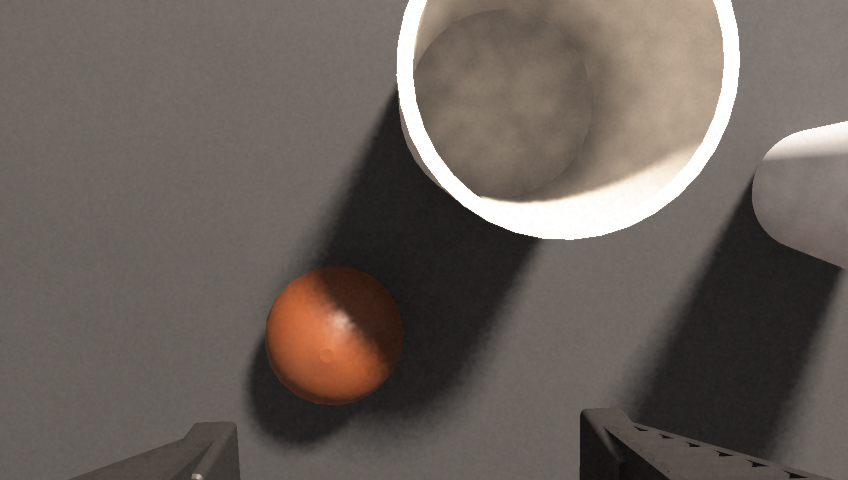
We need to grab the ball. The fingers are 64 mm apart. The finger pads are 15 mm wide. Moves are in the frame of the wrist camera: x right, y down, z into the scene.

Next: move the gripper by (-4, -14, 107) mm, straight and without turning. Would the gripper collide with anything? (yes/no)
yes

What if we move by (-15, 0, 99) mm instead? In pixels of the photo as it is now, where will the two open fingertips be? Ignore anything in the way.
(280, 363) and (465, 357)

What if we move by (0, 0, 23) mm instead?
(269, 430) and (554, 419)

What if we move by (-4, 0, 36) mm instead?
(264, 414) and (526, 405)

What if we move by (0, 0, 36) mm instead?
(282, 414) and (543, 404)

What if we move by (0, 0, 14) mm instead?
(259, 442) and (563, 431)

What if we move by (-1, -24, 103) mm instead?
(323, 292) and (505, 286)
